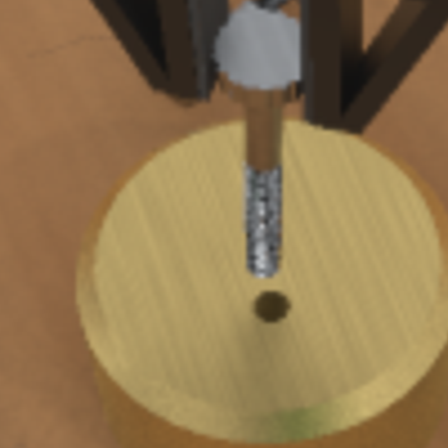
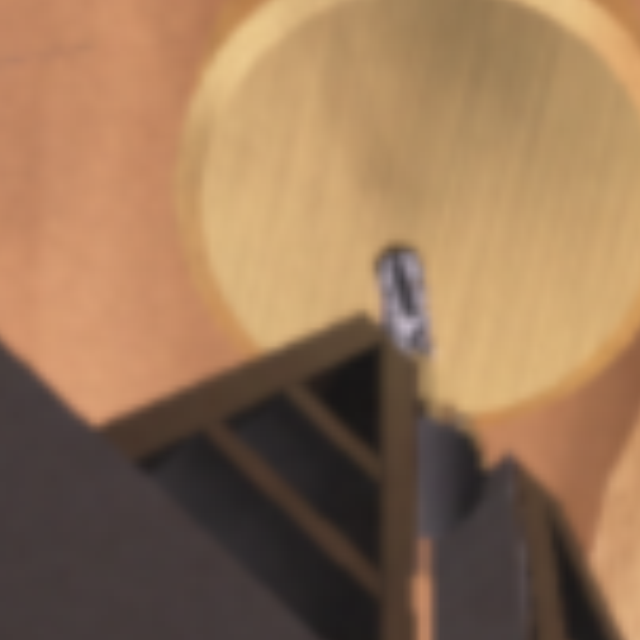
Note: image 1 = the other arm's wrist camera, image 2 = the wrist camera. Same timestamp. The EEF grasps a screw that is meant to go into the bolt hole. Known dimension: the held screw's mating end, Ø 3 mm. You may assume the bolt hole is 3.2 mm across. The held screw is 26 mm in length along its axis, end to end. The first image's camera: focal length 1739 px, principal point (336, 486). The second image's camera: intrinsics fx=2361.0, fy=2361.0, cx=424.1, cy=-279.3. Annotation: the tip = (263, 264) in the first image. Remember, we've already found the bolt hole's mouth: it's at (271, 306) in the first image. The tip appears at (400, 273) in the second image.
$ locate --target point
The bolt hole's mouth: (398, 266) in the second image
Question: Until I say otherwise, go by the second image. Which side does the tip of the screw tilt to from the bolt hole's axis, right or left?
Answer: left

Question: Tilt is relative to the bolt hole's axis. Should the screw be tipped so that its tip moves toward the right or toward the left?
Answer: Its tip should move toward the right.

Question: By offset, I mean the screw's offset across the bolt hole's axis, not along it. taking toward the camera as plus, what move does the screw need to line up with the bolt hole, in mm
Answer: -1.4 mm
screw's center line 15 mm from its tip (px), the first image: (263, 151)
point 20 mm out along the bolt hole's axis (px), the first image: (262, 164)
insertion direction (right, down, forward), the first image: [0.00, 0.44, 0.90]
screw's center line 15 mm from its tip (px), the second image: (411, 380)
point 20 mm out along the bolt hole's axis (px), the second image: (396, 406)
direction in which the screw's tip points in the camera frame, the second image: [-0.05, -0.18, 0.98]
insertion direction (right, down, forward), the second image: [0.00, -0.17, 0.99]
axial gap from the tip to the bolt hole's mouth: 4.4 mm
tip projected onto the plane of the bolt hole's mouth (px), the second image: (401, 246)
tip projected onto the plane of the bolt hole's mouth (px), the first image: (265, 293)
